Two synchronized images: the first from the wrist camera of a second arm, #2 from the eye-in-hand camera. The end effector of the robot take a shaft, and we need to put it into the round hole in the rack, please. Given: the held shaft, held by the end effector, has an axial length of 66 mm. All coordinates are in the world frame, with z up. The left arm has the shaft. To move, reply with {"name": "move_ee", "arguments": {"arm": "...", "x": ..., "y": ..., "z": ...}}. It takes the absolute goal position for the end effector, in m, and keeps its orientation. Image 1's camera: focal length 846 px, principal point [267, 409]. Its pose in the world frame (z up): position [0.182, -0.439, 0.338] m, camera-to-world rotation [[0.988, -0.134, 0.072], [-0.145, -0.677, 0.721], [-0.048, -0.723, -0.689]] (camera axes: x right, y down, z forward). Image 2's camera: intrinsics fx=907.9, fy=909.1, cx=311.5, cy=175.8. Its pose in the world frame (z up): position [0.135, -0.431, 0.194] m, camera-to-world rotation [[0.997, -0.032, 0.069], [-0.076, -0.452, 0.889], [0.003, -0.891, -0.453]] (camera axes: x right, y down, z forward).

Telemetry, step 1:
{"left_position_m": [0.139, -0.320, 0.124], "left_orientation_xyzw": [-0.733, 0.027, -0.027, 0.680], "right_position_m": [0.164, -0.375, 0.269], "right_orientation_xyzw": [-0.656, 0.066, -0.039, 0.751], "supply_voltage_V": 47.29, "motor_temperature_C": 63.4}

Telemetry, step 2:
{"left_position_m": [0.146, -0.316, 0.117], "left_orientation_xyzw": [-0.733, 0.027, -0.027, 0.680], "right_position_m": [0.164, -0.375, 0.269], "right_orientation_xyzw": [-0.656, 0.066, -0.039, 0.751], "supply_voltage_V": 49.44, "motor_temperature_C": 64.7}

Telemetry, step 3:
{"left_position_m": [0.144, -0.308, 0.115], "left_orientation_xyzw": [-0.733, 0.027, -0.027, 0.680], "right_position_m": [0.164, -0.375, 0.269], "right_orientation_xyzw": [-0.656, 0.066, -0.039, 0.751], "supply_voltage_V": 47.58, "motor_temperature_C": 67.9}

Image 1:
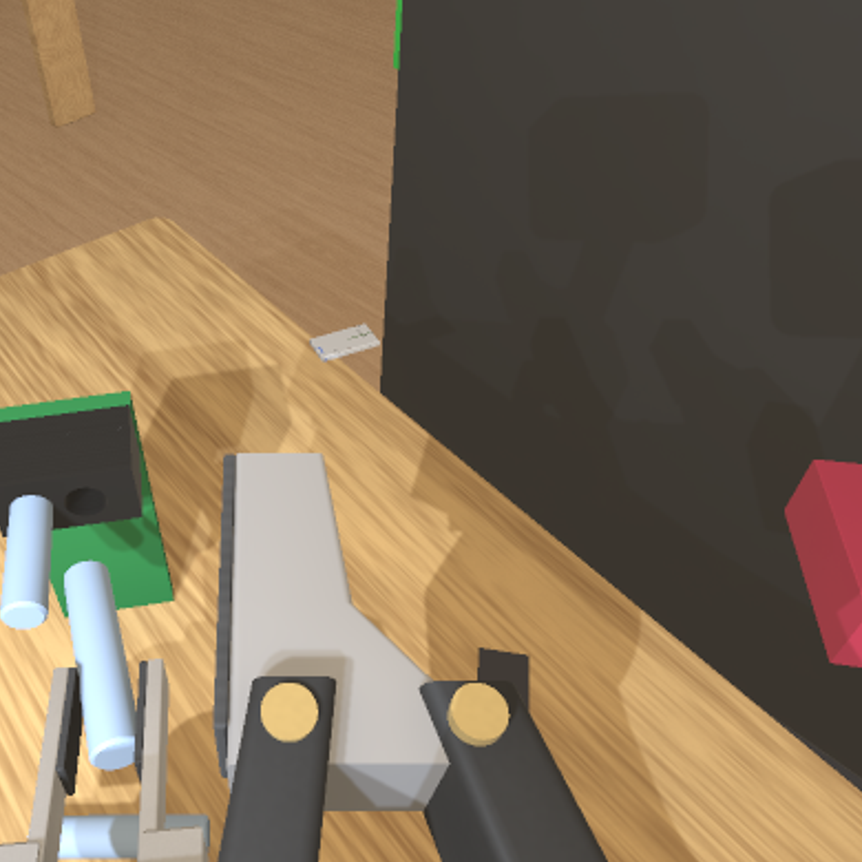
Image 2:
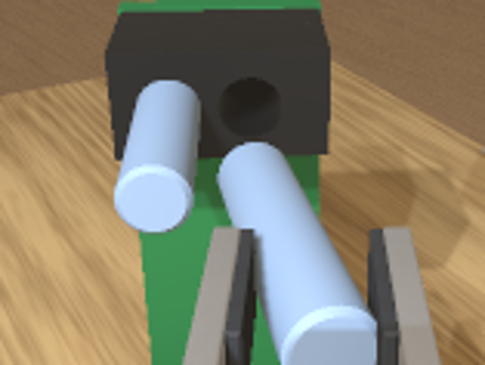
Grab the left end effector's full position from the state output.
[0.144, -0.308, 0.115]

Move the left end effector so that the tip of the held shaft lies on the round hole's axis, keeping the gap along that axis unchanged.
{"name": "move_ee", "arguments": {"arm": "left", "x": 0.144, "y": -0.308, "z": 0.117}}

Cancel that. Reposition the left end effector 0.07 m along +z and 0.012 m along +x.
{"name": "move_ee", "arguments": {"arm": "left", "x": 0.156, "y": -0.308, "z": 0.185}}

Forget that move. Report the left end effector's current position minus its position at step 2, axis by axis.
[-0.002, 0.008, -0.002]
